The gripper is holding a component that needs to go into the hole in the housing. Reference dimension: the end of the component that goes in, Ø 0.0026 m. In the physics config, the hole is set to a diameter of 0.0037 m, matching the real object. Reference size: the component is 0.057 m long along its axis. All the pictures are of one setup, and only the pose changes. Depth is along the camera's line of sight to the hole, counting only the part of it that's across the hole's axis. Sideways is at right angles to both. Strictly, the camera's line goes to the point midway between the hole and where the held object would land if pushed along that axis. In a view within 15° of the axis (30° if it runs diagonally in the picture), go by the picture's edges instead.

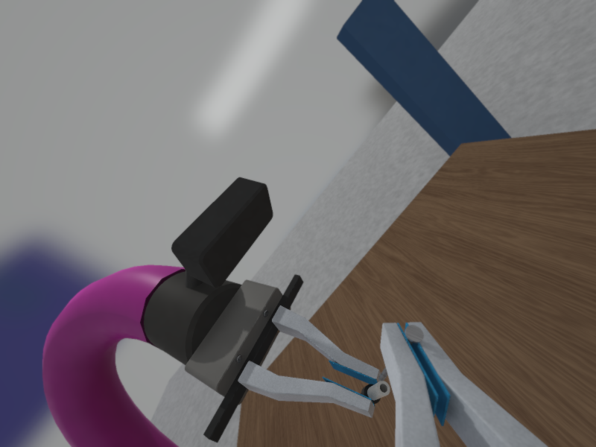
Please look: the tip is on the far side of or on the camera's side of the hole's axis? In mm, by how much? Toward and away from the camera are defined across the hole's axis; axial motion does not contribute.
1 mm to the camera's side
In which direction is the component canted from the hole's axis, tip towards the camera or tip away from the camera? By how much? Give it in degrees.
0°
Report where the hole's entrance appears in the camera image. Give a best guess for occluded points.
(383, 388)
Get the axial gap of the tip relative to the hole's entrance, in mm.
2

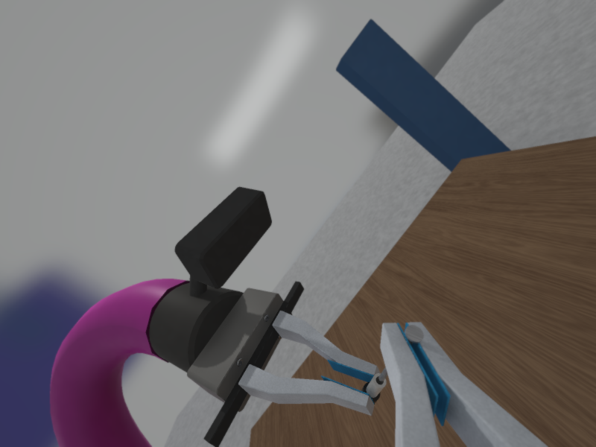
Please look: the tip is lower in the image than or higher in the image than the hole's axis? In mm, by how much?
0 mm
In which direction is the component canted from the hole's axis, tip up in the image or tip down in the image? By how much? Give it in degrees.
0°
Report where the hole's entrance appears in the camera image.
(379, 380)
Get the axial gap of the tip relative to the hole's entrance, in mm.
0

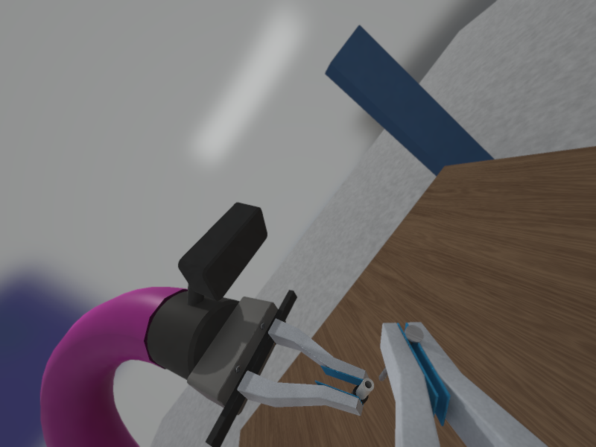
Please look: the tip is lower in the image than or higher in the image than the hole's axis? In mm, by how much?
2 mm lower
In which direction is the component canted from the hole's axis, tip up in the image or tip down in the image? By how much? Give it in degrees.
0°
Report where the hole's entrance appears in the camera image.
(368, 384)
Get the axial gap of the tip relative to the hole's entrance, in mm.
19

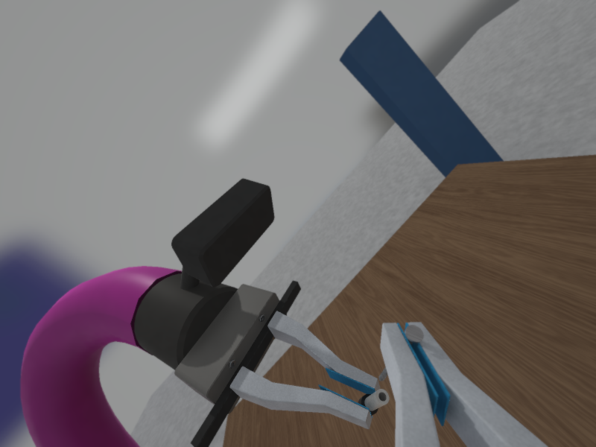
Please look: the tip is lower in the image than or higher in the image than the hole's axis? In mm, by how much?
7 mm higher
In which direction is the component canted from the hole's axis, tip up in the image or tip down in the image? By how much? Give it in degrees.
2° down
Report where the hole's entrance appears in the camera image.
(382, 396)
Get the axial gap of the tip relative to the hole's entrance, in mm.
0

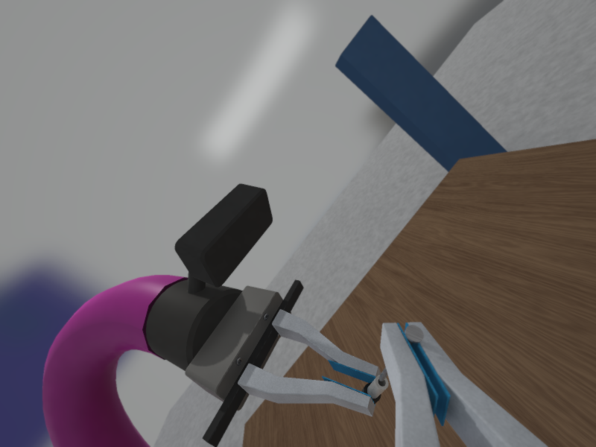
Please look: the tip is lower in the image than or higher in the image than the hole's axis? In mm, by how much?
1 mm higher
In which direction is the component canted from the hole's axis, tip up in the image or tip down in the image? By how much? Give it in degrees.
1° down
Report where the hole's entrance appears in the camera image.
(381, 382)
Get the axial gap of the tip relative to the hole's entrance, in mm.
0
